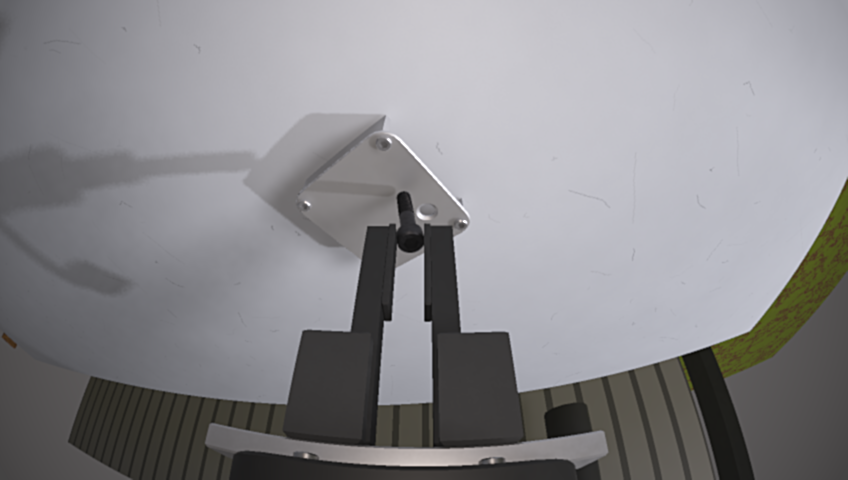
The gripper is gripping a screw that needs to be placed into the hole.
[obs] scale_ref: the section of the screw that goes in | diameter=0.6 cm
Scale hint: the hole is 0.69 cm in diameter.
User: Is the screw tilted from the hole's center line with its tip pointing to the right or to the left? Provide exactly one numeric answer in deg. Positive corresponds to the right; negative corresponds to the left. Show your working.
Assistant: Tip at [403, 197]
30 mm back along its center line: [411, 242]
If it were straight, that would be at [399, 250]
The difference has a component of 11.2 px to the right
At about 2.95 px/mm, that's 11.2 / 2.95 = 3.8 mm
Its rear end leans asin(3.8 / 30) = 7° that way, so its tip points to the left
Answer: -7
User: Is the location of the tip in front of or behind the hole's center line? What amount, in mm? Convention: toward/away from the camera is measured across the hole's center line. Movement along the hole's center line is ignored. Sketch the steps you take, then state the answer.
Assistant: Tip at [403, 197], hole at [427, 211]
Gap along the axis ≈ 3.8 mm
Pushed straight in, it lands at [404, 191]
Its miss has a component of 19.5 px toward the viewer
Scale that way ≈ 1.86 px/mm
Offset = 19.5 / 1.86 = 10.5 mm
Answer: In front, 10.5 mm
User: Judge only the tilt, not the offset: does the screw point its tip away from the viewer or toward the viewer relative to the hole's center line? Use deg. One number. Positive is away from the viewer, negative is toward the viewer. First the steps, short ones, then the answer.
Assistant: Tip at [403, 197]
30 mm back along its center line: [411, 242]
If it were straight, that would be at [399, 250]
The difference has a component of 7.1 px toward the viewer
At about 2.09 px/mm, that's 7.1 / 2.09 = 3.4 mm
Its rear end leans asin(3.4 / 30) = 7° that way, so its tip points away from the viewer
Answer: +7
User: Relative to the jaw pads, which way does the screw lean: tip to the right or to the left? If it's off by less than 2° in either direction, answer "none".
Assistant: Left
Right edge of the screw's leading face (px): [410, 196]
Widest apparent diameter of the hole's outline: 16 px
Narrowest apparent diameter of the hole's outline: 12 px
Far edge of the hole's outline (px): [426, 217]
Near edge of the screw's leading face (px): [403, 190]
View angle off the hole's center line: 39°
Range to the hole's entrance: 15.2 cm
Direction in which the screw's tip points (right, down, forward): [-0.13, -0.61, 0.79]
